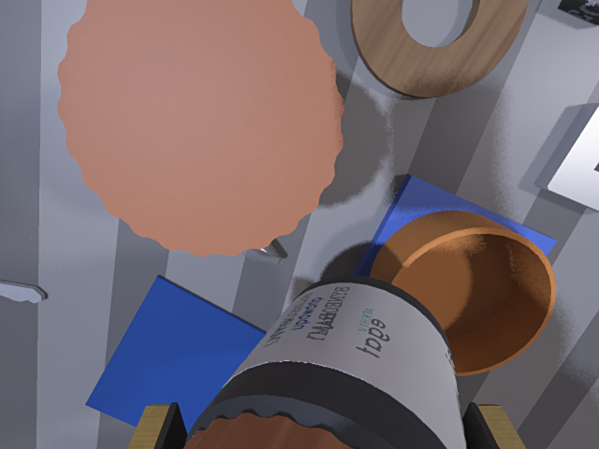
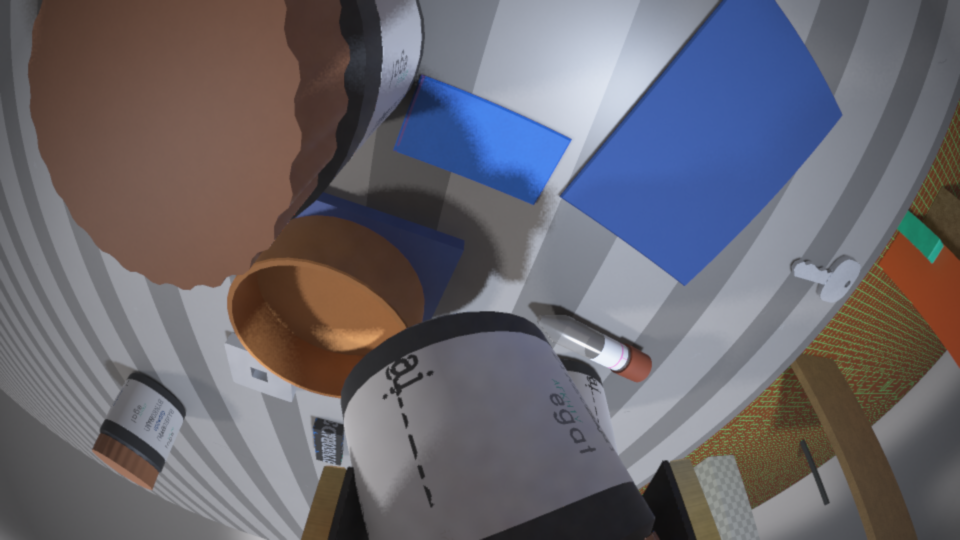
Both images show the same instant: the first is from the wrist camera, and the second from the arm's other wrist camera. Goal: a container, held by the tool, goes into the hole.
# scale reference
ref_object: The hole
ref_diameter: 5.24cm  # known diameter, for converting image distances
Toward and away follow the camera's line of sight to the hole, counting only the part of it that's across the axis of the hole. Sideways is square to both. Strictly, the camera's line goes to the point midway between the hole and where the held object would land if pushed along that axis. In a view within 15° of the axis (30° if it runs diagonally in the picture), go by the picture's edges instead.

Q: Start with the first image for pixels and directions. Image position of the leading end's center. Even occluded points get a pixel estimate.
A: [360, 349]

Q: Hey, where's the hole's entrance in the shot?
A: [468, 309]

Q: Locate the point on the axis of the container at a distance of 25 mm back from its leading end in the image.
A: [340, 420]

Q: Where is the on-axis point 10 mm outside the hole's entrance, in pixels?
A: [486, 328]

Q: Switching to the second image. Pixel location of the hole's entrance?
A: [315, 342]

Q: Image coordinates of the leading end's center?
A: [446, 381]

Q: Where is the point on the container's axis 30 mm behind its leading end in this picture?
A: [496, 506]

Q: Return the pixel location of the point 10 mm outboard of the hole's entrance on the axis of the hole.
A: [304, 371]

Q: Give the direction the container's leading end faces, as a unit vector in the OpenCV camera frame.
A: [-0.36, -0.63, 0.69]

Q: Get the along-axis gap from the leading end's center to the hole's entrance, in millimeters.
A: 13.9 mm

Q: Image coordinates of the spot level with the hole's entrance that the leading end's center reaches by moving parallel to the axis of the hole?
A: [450, 335]

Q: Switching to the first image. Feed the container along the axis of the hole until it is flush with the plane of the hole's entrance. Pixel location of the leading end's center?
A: [352, 320]

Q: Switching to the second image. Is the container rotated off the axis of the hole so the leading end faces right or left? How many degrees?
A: left, 21 degrees

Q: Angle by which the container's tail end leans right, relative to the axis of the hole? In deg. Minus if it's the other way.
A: 21

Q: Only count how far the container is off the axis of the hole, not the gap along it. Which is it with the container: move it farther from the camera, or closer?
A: Move it farther from the camera, 17.4 mm.

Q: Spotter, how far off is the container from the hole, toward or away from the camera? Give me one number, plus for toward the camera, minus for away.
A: +17.4 mm

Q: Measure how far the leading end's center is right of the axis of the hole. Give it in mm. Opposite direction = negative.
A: 33.4

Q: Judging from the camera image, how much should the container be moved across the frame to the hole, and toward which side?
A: 33.4 mm toward the left
